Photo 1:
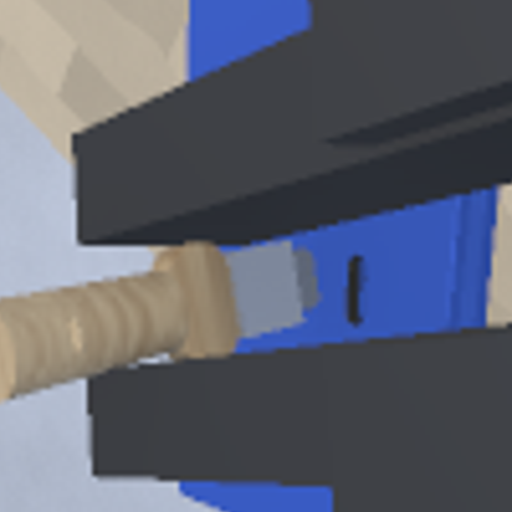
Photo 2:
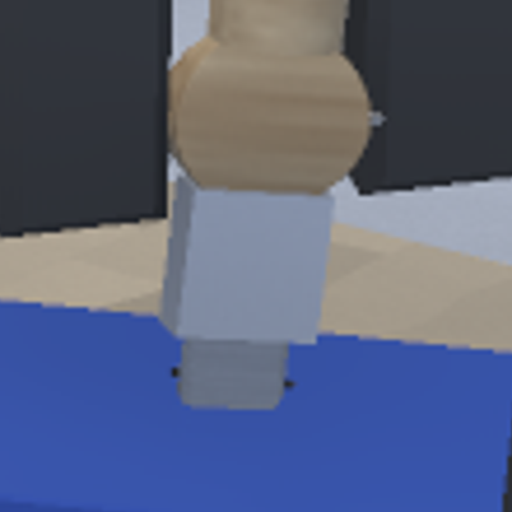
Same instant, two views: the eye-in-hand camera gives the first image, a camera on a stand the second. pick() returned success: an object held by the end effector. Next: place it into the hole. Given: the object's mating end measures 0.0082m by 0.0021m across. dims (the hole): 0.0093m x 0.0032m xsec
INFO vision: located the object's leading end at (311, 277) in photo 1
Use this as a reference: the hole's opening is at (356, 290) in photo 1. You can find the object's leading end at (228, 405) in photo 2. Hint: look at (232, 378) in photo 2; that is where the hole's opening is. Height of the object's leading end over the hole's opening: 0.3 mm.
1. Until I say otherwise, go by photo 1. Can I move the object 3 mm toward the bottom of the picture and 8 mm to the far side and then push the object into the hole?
Not yet. That move goes the wrong way. Swing the object's tail end 3° to the far side, pivoting on its leading end. Roll it 16° clockwise, as seen from its tail end. Shift the object 3 mm toward the bottom of the picture and 8 mm to the near side. Then slide it straight in.
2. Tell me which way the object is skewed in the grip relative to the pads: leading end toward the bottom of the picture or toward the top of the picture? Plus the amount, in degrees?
10° up
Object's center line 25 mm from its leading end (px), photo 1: (180, 308)
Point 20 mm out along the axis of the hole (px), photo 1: (247, 312)
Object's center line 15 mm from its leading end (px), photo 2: (252, 210)
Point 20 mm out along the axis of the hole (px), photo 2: (261, 124)
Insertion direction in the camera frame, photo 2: [-0.11, 0.97, 0.22]
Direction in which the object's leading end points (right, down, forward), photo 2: [-0.13, 0.98, 0.17]
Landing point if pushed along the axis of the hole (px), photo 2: (228, 408)
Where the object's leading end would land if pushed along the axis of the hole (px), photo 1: (312, 277)
